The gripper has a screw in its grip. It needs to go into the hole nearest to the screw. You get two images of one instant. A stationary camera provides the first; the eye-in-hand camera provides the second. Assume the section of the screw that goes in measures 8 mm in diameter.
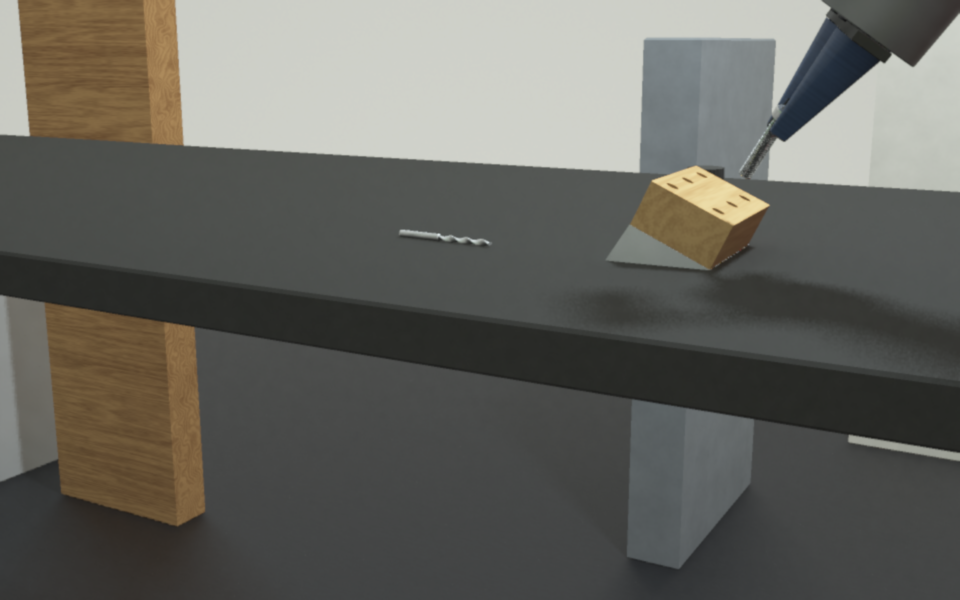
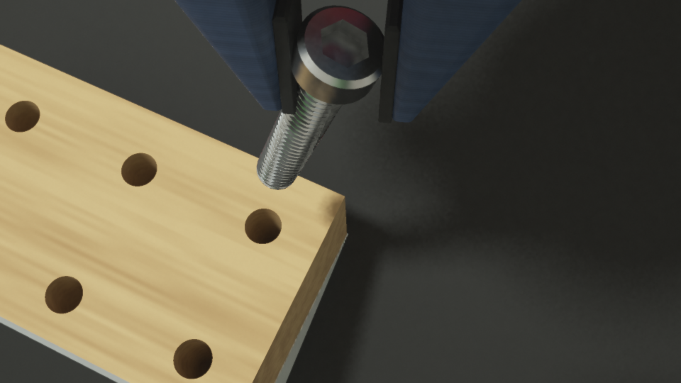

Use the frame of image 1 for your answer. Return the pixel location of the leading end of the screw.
[745, 175]
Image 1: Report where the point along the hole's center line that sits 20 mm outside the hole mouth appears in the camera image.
[733, 181]
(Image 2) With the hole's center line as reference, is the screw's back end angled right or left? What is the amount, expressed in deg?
Right, 16°
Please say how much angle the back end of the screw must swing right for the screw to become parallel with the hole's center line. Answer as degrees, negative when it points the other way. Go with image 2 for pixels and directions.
-16
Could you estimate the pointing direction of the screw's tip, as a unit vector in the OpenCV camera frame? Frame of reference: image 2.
[-0.27, 0.33, 0.91]
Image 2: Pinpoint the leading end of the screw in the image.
[276, 170]
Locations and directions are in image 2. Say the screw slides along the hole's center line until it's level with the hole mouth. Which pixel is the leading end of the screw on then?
[289, 215]
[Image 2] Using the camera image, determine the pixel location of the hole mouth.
[263, 226]
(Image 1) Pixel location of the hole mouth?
[718, 211]
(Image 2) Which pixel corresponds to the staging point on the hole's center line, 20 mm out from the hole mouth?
[250, 196]
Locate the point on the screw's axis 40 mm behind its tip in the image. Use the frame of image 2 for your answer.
[331, 69]
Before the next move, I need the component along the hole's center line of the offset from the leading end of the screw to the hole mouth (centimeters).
2.74 cm
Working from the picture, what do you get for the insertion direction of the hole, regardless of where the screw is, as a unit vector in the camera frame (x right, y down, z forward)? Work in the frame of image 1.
[-0.37, 0.84, 0.39]
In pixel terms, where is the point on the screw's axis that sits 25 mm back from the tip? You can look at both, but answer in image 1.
[766, 141]
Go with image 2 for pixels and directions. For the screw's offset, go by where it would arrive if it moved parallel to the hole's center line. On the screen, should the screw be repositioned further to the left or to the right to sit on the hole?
It should be repositioned further to the left.
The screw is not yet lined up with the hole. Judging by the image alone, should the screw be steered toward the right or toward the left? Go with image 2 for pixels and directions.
Toward the left
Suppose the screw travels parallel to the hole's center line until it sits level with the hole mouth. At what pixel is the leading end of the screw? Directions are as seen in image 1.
[723, 215]
